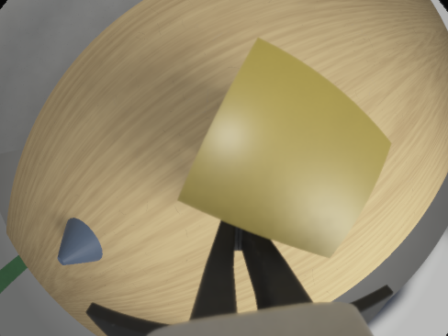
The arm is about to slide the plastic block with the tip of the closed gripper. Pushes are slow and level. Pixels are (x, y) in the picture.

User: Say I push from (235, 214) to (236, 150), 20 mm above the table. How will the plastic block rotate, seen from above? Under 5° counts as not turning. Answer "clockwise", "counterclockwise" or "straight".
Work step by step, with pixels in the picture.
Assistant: In the picture, it goes mostly up.
The center of mass is at (274, 151). Projected to the push's height, it's at (264, 147).
The push's line passes left of the center of mass.
Pushing up, left of the center of mass, turns it clockwise.
Answer: clockwise
